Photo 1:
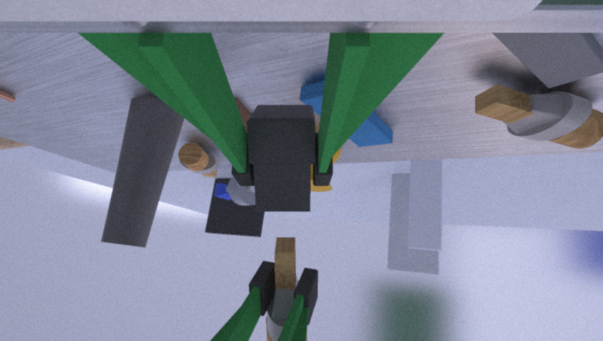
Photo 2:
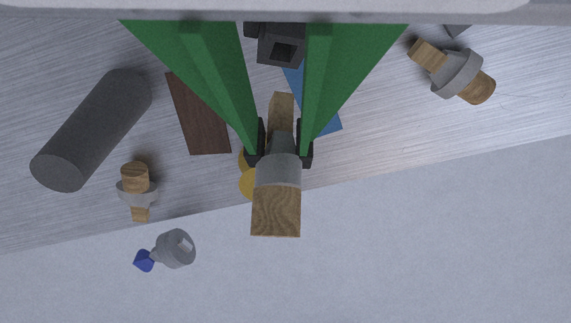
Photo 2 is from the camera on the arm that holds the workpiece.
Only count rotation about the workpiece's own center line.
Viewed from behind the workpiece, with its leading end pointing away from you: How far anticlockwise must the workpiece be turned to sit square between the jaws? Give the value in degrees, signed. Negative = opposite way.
15
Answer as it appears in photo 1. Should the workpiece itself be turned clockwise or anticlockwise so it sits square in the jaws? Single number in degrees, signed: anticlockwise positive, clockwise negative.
-15
